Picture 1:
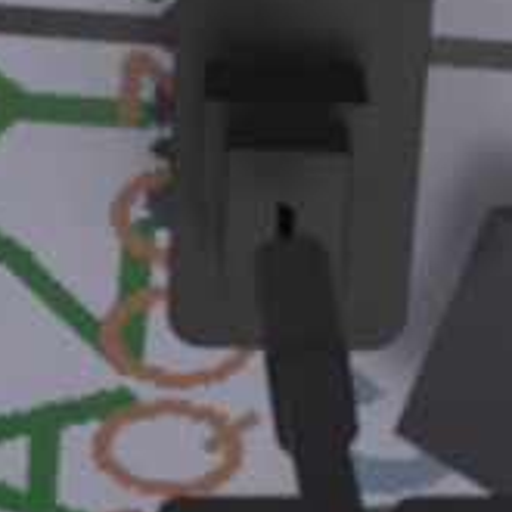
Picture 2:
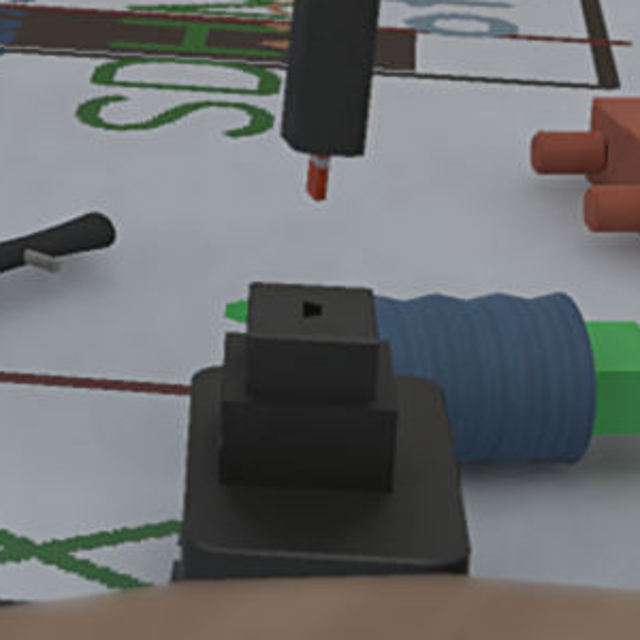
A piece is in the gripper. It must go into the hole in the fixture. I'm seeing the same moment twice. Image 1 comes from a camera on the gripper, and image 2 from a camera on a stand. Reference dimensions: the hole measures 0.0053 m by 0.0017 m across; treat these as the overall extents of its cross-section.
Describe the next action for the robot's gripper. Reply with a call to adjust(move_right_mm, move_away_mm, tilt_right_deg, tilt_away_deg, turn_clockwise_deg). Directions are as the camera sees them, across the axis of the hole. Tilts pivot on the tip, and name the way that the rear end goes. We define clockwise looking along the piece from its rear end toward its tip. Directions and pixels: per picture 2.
adjust(0.3, -2.9, -2, -4, 10)
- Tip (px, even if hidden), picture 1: [289, 260]
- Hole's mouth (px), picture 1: [285, 225]
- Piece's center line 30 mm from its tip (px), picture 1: [323, 466]
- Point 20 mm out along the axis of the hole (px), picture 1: [295, 356]
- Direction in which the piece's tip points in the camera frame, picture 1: [-0.06, -0.32, 0.95]
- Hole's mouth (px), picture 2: [312, 309]
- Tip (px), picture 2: [316, 196]
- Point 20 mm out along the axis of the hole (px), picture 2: [326, 100]
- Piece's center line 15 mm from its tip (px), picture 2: [332, 37]
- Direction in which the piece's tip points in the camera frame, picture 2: [-0.08, 0.96, 0.25]
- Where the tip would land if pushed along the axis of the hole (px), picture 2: [310, 299]
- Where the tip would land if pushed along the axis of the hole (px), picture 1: [285, 199]
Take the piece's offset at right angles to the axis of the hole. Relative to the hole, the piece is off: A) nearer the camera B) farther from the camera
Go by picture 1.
A
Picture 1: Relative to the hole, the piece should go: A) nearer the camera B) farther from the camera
B
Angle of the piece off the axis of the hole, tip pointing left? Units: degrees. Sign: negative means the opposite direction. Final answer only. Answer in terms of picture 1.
+2.6
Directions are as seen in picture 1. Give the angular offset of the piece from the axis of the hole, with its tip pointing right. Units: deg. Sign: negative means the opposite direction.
-2.6
